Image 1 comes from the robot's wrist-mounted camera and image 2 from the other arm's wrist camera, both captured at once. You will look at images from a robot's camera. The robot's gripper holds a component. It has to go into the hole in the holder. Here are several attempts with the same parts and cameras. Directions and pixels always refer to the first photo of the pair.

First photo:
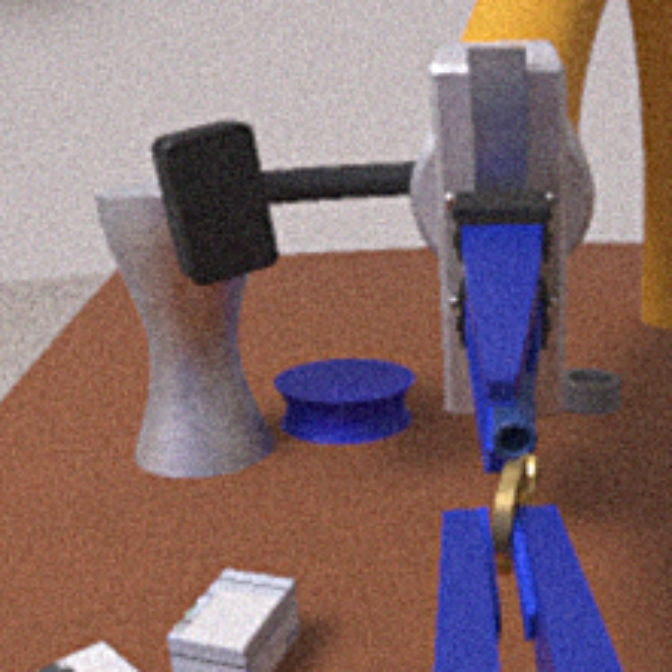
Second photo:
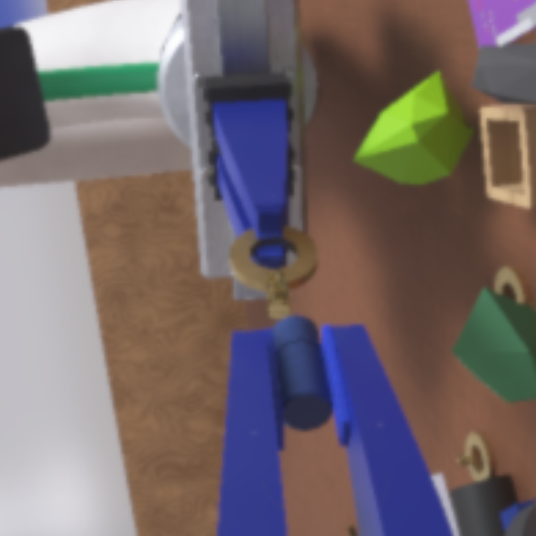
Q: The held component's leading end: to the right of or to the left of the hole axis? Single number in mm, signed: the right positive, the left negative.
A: 3

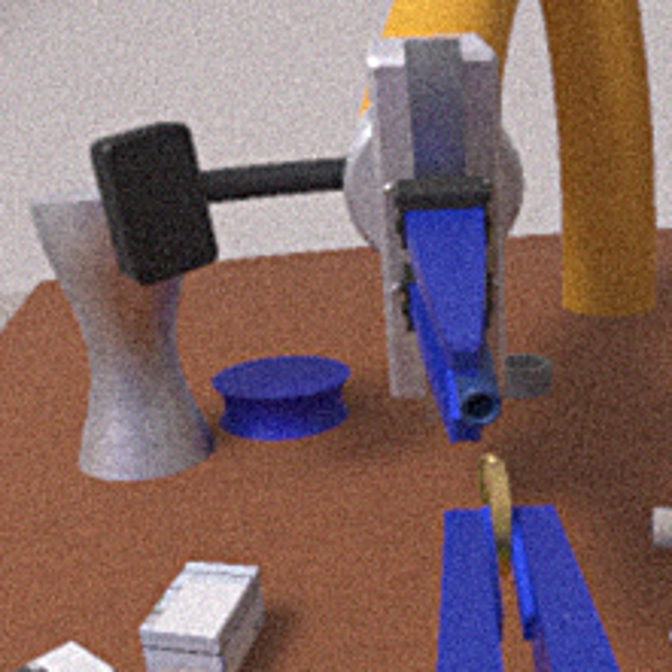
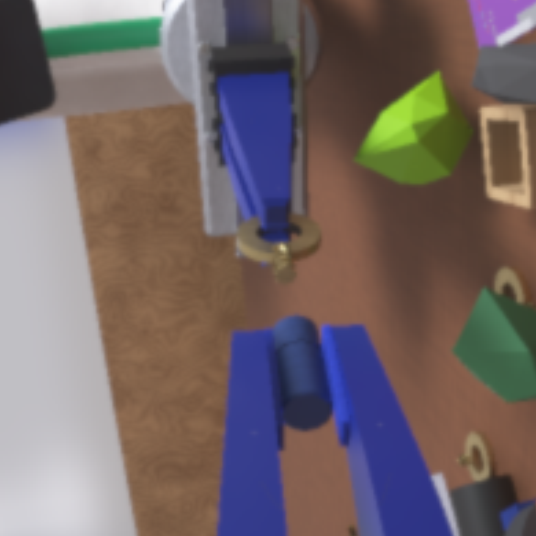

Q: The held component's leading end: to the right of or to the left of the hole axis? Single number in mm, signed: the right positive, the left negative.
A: 0
